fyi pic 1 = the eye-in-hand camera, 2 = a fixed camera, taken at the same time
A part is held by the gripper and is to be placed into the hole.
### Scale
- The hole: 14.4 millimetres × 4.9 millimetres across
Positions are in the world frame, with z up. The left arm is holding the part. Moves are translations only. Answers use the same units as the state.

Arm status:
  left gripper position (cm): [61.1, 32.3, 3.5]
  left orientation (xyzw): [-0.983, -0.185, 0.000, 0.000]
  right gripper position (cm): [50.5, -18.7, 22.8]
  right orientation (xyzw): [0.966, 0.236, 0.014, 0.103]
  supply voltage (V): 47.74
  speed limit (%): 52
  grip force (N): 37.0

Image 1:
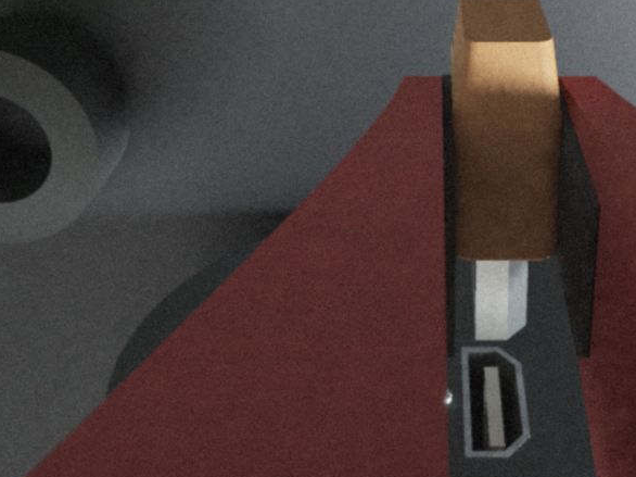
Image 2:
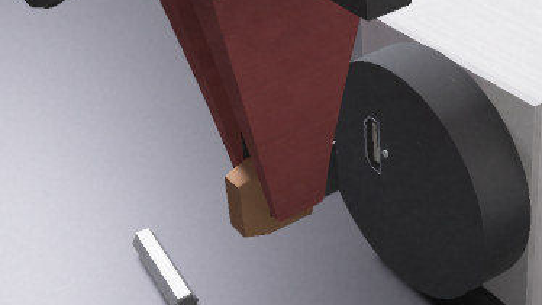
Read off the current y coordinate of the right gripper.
-18.7
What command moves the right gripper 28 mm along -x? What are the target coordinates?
[47.7, -18.7, 22.8]
